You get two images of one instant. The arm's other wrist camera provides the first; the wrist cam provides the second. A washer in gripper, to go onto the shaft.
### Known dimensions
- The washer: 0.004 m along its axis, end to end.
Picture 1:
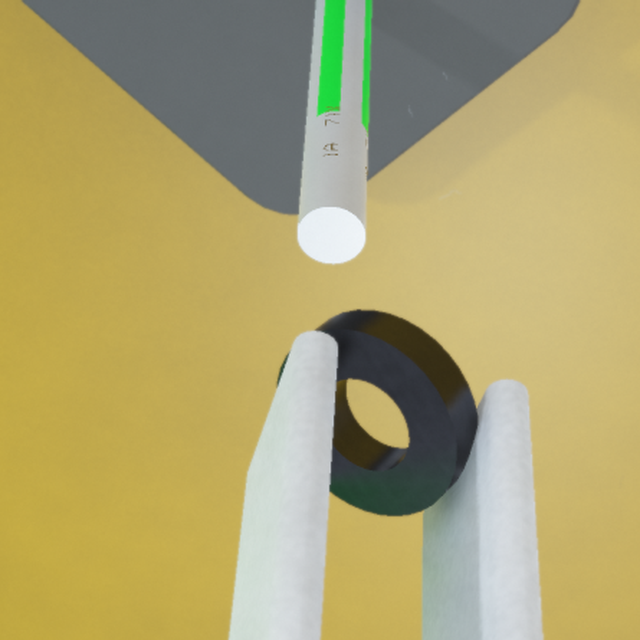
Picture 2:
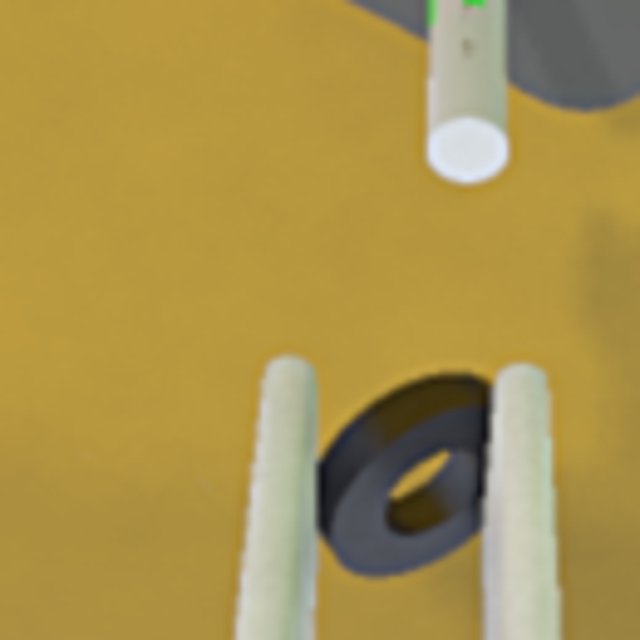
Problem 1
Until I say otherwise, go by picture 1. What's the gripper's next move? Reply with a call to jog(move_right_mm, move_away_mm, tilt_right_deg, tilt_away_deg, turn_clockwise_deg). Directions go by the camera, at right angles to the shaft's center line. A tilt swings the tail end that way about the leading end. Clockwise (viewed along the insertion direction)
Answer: jog(-6.2, 5.0, 30, 10, 0)
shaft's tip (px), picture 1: (331, 235)
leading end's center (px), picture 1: (389, 403)
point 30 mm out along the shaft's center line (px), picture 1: (321, 425)
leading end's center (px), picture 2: (405, 457)
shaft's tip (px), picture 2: (467, 150)
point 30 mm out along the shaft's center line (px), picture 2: (467, 385)
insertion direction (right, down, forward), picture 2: [0.00, -0.80, 0.60]
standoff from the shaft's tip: 32.2 mm
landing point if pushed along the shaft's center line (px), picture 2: (414, 202)
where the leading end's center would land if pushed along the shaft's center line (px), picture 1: (390, 199)
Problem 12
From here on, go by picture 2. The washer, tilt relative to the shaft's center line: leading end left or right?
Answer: left
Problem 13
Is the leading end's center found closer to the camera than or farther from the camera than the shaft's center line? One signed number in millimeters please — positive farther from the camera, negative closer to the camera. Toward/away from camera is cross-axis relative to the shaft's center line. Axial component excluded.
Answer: 6.4
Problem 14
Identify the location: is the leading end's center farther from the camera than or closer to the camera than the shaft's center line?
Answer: farther
